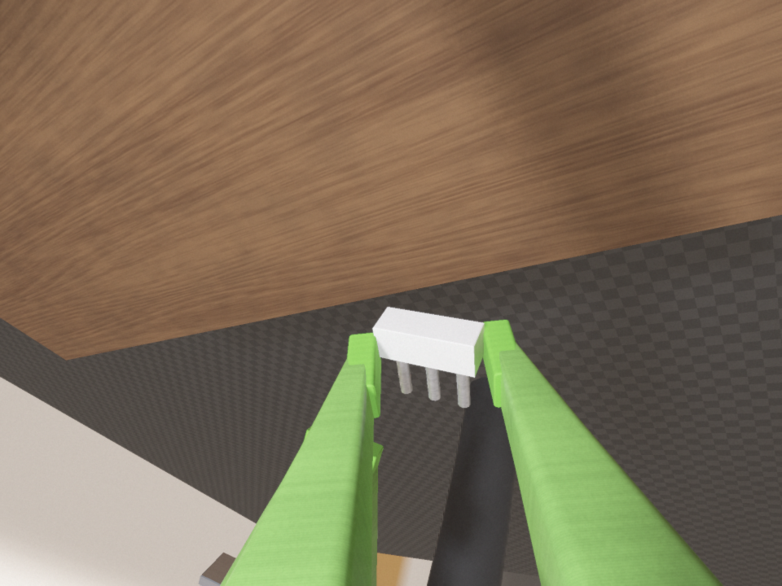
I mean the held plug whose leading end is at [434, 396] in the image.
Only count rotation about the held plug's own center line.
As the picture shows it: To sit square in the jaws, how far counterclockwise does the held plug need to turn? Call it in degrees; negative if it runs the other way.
24
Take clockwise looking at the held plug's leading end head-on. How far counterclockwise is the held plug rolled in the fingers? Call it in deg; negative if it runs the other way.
24
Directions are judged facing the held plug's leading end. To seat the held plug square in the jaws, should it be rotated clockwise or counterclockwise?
clockwise
